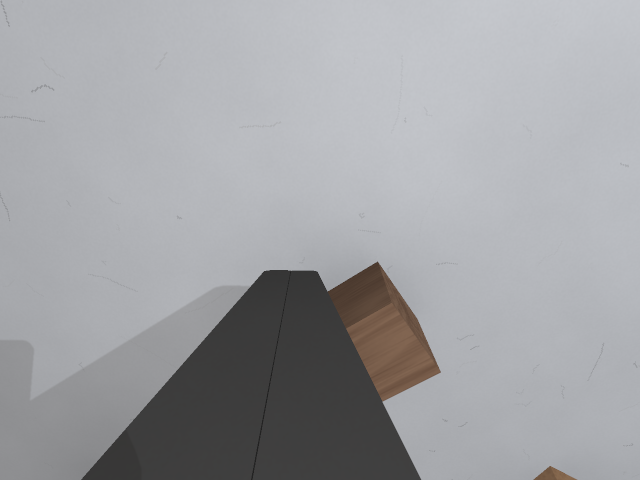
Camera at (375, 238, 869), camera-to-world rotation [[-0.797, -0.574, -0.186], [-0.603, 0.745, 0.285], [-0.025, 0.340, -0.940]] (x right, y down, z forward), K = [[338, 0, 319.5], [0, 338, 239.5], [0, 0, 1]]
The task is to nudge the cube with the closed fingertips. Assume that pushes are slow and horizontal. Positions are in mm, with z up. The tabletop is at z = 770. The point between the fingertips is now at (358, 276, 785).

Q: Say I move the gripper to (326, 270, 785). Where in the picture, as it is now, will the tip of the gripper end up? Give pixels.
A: (396, 323)

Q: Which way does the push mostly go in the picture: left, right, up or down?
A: right

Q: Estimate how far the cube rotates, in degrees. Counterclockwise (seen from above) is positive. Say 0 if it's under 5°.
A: -35
